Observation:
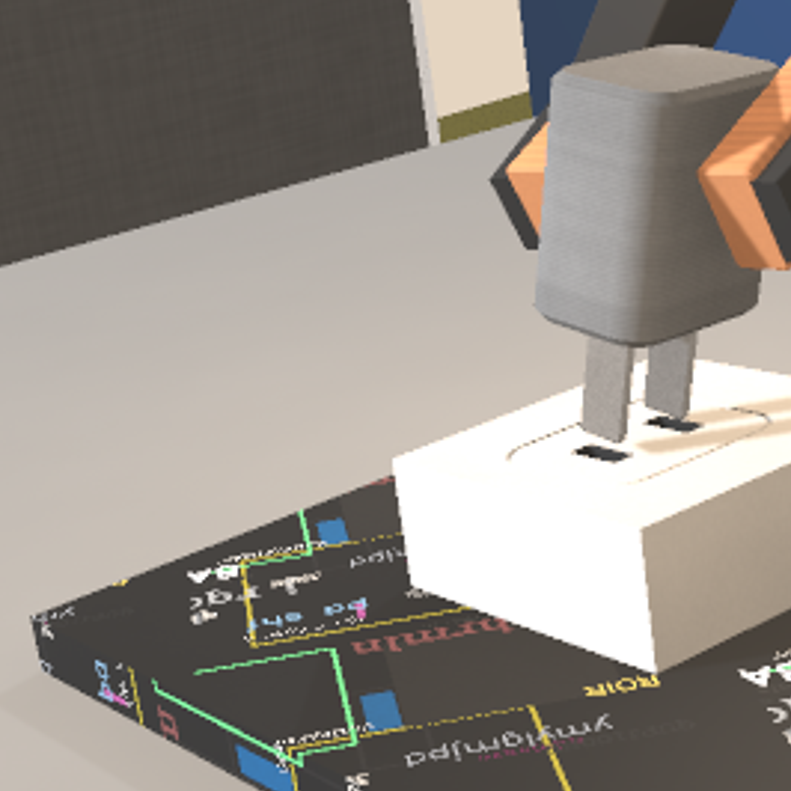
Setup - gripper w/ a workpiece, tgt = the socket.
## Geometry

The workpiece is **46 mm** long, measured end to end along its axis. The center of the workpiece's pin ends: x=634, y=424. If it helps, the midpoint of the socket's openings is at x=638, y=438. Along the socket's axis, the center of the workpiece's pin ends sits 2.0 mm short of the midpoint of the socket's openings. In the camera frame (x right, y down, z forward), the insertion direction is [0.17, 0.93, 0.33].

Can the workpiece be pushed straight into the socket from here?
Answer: No. Swing the workpiece's back end 11° to the left and 4° away from the viewer, pivoting on its tip. Turn it 7° clockwise, as seen from its back end. Then guide it straight in.

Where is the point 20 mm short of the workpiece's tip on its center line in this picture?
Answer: x=649, y=277

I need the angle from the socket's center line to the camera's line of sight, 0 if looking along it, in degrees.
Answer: 71°

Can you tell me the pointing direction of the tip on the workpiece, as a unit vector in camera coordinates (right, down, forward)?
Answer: [-0.01, 0.91, 0.42]

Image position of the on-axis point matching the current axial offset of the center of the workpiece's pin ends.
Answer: x=636, y=424

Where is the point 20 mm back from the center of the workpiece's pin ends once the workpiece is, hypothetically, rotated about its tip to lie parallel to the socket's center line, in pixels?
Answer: x=617, y=275

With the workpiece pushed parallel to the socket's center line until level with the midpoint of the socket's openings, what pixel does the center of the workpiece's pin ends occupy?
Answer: x=636, y=439
